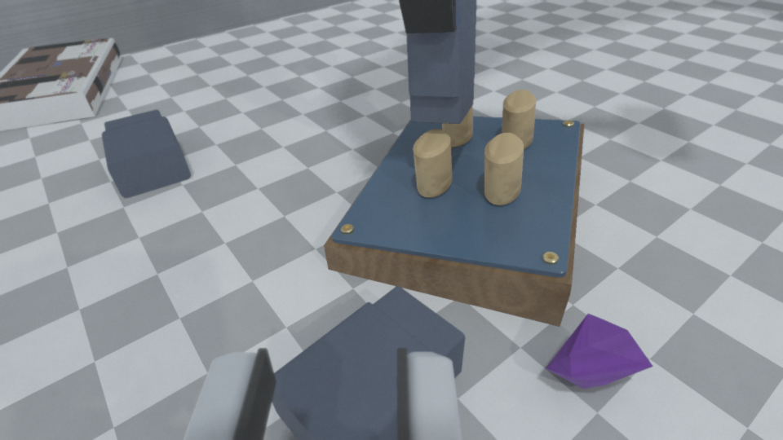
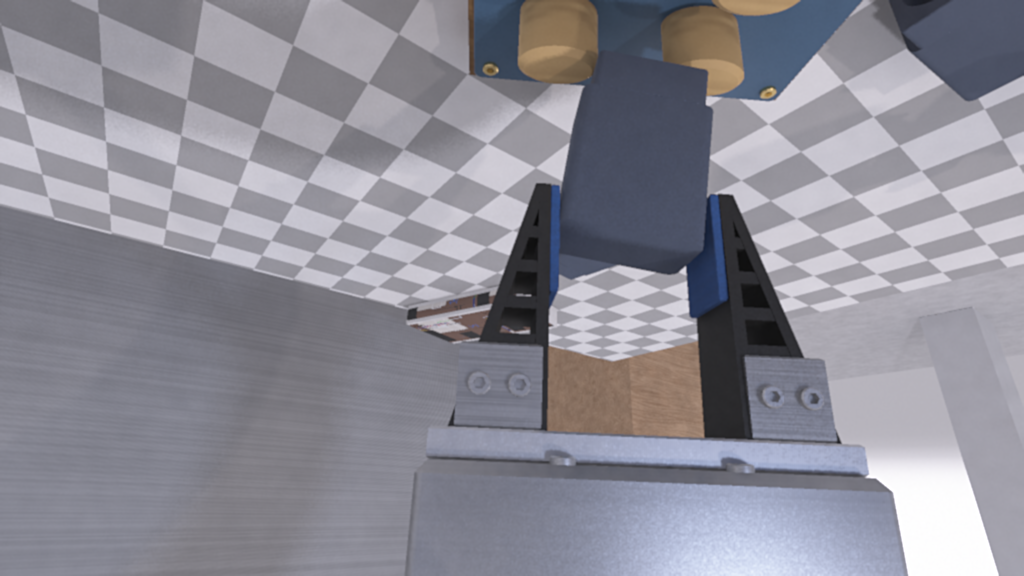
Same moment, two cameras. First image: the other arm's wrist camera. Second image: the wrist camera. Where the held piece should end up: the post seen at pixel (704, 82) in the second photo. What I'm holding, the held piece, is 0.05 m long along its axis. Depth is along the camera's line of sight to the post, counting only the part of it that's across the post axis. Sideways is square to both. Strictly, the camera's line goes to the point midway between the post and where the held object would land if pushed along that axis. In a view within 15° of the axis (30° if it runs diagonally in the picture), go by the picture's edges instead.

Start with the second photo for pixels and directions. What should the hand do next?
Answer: Tilt the held piece's tail end 8° right and 4° to the far side, pivoting on its leading end. Shift the held piece 16.1 mm right and 7.5 mm to the far side. Then guide it straight on.
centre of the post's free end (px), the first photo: x=431, y=140
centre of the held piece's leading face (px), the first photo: x=443, y=112
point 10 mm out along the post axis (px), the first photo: x=429, y=116
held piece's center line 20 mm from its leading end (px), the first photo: x=443, y=63
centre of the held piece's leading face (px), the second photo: x=643, y=87
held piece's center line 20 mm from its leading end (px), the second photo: x=635, y=147
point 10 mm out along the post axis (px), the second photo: x=707, y=112
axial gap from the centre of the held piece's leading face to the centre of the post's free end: 3.4 mm
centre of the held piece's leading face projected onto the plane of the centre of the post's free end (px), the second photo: x=642, y=76
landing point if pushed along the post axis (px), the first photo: x=443, y=119

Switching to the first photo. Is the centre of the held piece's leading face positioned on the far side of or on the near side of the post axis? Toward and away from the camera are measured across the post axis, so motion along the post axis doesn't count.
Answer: far side

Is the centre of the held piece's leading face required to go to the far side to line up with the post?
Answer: no
